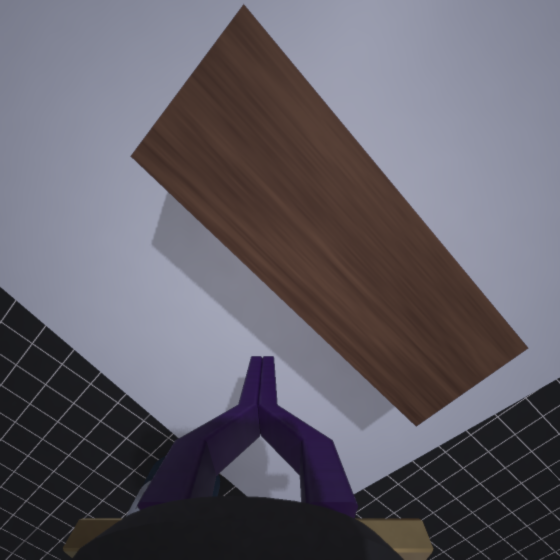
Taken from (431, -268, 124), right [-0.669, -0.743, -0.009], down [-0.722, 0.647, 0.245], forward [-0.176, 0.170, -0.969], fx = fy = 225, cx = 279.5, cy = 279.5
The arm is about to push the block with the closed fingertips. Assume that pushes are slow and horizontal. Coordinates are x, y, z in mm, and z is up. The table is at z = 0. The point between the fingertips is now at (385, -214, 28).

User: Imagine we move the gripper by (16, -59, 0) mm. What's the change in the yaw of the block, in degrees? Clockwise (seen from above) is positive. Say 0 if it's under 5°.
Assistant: 0

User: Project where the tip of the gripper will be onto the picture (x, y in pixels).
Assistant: (337, 269)

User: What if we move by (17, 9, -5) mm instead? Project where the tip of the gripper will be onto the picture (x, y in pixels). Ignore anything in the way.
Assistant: (227, 354)

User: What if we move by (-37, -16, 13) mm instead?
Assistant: (342, 424)
